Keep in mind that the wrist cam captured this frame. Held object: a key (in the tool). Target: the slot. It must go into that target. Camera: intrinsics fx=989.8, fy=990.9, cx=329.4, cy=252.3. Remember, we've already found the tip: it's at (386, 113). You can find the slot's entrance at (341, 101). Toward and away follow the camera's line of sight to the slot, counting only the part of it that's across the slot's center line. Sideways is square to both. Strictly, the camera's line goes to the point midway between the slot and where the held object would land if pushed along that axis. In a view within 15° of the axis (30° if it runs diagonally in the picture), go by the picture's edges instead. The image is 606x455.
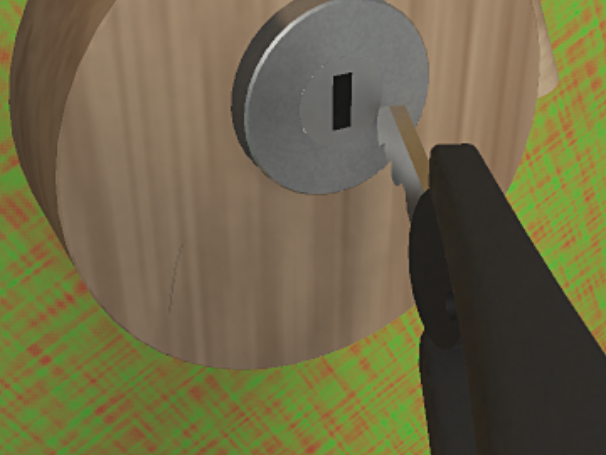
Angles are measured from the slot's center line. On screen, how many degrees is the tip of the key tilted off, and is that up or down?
21°, up
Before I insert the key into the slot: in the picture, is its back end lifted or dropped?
Dropped
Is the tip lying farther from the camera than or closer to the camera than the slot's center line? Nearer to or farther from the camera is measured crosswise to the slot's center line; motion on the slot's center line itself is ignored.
Farther
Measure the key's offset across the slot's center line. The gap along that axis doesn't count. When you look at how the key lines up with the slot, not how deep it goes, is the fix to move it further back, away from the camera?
No
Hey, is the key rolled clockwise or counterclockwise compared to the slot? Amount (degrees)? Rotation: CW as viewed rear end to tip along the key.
Clockwise, 2 degrees
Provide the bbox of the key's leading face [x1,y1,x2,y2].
[376, 106, 395, 119]
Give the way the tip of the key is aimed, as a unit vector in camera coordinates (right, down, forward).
[-0.24, -0.75, 0.61]
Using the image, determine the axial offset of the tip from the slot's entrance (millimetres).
2 mm
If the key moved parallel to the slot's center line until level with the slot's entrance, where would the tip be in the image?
(380, 108)
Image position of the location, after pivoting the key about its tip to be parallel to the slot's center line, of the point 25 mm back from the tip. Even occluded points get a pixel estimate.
(483, 186)
